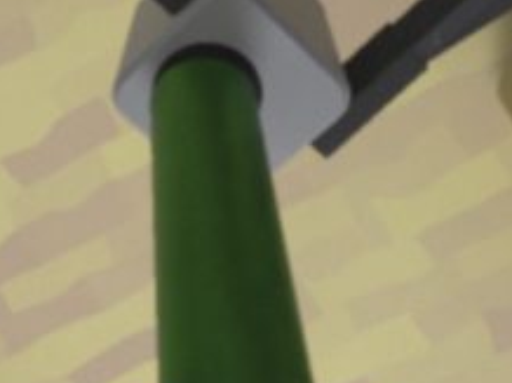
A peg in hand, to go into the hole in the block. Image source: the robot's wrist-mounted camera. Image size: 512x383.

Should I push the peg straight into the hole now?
No. Swing the peg's rear end 6 degrees to the left and 10 degrees toward the viewer, pivoting on its leading end. Move the peg 0.9 mm to the right and 1.6 mm toward the viewer. Then push it straight in.
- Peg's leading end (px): (202, 104)
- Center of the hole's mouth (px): (207, 93)
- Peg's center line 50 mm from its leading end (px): (219, 249)
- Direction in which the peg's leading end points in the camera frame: [-0.08, -0.54, 0.84]
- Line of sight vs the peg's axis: 35 degrees
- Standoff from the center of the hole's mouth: 2.6 mm
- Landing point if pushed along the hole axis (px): (203, 99)
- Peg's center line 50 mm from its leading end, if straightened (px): (196, 214)
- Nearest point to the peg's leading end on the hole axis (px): (207, 98)
